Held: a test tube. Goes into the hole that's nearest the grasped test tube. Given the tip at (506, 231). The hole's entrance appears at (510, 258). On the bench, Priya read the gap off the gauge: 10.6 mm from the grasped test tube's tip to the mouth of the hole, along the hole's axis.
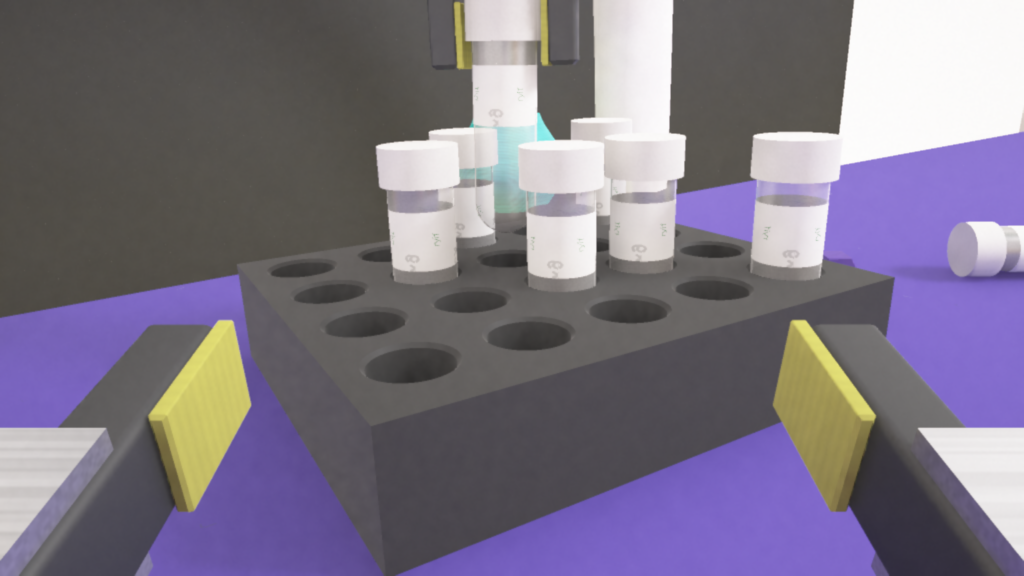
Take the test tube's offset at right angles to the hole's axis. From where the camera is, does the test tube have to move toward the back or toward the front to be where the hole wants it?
front
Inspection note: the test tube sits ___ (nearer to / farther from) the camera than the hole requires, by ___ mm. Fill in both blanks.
Farther from, 3 mm
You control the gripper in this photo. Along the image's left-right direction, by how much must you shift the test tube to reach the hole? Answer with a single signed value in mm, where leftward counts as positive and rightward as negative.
-1 mm
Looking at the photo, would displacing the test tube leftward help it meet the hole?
No
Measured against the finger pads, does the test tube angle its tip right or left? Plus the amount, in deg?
Left, 2 deg
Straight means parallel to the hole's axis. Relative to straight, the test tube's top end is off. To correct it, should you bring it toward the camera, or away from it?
away
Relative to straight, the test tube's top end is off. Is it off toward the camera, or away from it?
toward
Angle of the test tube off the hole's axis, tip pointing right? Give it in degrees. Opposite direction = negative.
-1
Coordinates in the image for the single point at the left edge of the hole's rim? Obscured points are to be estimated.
(479, 259)
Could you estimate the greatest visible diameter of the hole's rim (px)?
61 px
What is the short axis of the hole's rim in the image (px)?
16 px
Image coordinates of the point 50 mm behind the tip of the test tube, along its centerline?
(505, 104)
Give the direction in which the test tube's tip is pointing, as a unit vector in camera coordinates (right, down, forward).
[0.00, 0.94, 0.33]
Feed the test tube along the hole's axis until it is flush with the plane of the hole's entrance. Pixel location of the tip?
(506, 256)
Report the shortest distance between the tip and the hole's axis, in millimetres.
3 mm
